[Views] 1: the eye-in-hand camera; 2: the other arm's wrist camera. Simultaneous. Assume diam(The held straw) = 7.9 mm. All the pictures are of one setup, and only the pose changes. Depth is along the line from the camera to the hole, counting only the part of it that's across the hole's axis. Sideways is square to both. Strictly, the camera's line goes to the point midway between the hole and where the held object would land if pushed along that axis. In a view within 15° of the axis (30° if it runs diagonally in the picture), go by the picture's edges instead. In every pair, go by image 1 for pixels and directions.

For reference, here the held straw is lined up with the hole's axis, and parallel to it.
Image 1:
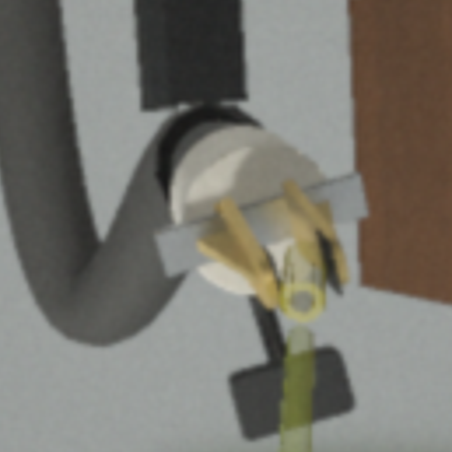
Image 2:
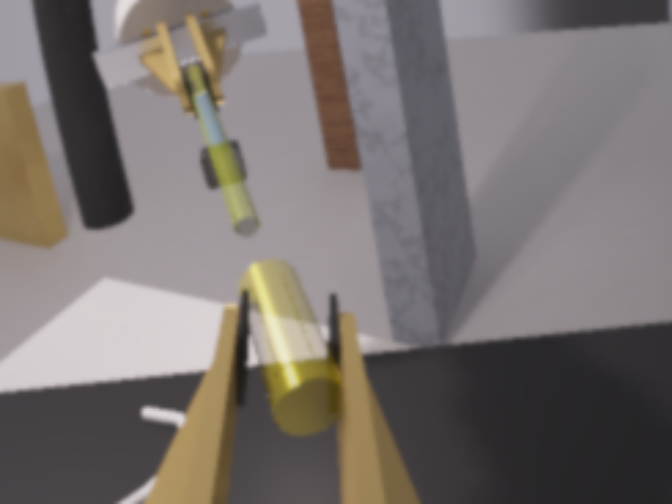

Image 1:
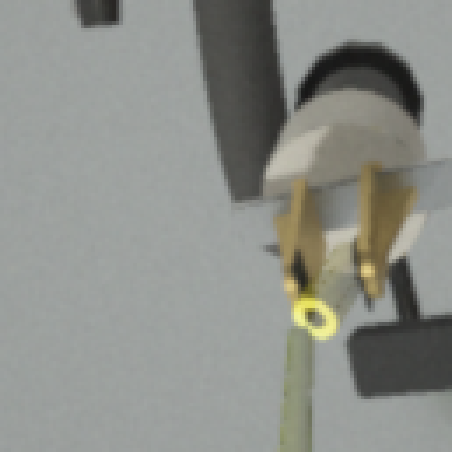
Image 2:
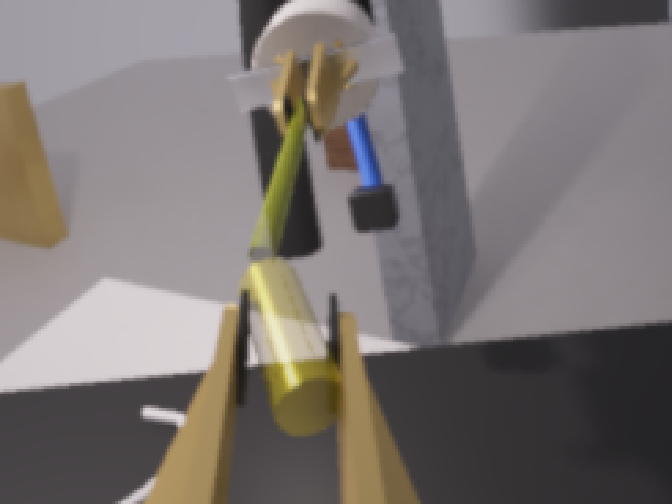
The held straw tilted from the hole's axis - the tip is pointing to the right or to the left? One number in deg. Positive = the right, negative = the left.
-15

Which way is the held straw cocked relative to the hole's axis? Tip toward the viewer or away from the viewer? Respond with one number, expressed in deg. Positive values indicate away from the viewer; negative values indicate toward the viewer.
20
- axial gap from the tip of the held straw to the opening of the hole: 0.0134 m
